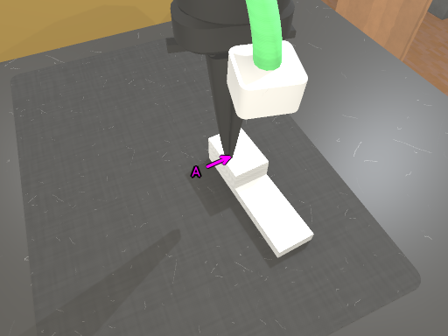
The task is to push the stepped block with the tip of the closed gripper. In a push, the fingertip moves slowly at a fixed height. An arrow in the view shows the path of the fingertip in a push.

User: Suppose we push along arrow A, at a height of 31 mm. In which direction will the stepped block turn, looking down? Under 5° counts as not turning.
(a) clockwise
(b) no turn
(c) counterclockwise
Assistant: a

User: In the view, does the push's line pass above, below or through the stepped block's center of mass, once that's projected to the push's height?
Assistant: Above it

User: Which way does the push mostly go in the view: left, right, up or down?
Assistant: right
